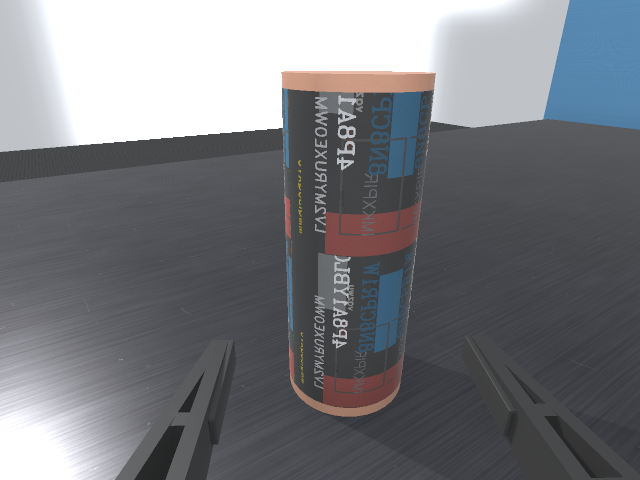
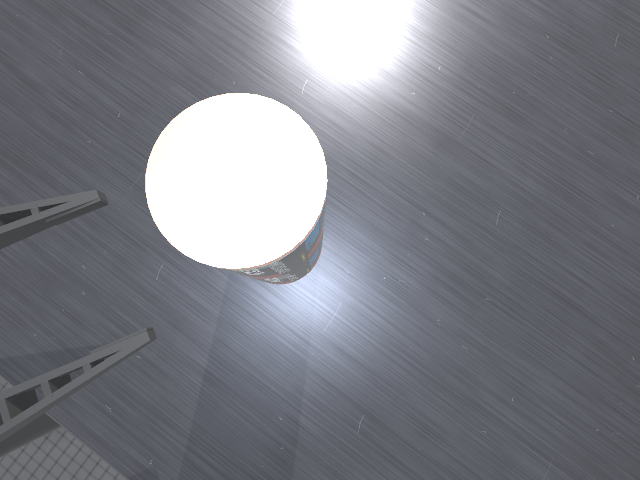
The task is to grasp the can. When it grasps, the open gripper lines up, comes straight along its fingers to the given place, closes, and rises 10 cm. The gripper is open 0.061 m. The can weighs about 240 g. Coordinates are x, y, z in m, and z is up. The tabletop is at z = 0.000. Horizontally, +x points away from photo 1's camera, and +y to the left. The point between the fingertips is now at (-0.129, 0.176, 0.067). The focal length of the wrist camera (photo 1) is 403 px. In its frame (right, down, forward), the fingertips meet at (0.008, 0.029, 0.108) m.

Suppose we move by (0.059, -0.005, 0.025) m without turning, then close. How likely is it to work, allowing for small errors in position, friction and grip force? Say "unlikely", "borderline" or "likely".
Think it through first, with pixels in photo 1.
Open fingertips: (274, 194) and (435, 193)
Their height above the table: 0.092 m
Way in: clear.
The fingers overlap it by 0.020 m from their tips.
Width at the pads: 0.050 m
Once gripped, the pads press on it about 15° from head-on.
Weight: about 240 g
Center of mass: (350, 246)
The pads can hold that.
Answer: likely

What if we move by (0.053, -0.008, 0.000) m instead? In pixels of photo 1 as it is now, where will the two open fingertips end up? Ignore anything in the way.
(283, 260) and (439, 258)
